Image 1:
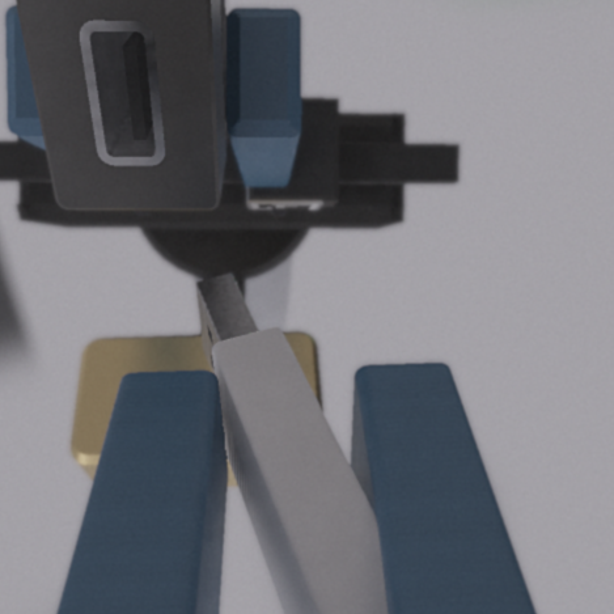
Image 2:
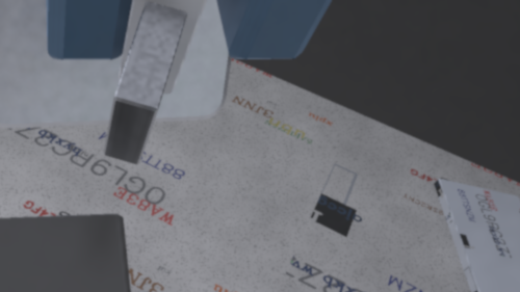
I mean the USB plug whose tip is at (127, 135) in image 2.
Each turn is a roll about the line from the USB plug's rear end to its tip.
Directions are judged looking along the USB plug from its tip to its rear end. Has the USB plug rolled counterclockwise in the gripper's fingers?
yes
